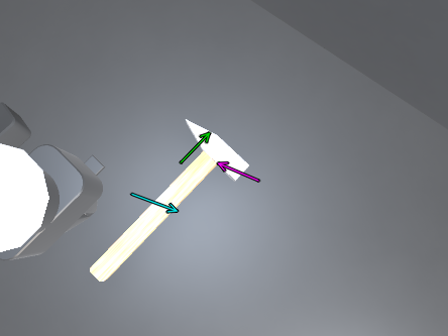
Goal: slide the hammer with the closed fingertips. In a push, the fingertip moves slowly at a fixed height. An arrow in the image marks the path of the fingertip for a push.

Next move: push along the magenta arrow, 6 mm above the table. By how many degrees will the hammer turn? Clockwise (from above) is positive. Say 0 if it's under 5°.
0
